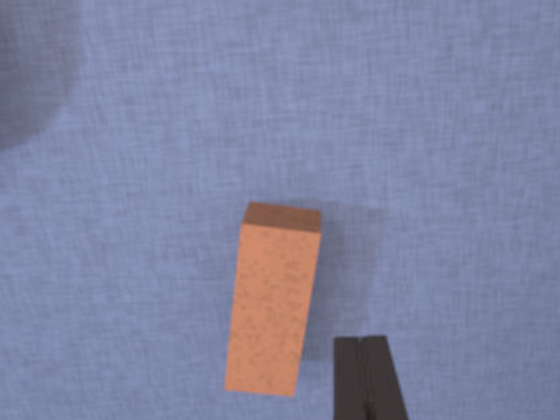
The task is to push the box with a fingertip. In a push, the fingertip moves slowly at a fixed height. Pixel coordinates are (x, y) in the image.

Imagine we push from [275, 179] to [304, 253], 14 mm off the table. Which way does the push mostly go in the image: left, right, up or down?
down

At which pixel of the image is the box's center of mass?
[272, 300]

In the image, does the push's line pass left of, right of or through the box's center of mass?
Right of it

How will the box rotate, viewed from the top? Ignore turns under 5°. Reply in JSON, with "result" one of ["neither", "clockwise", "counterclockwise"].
{"result": "clockwise"}
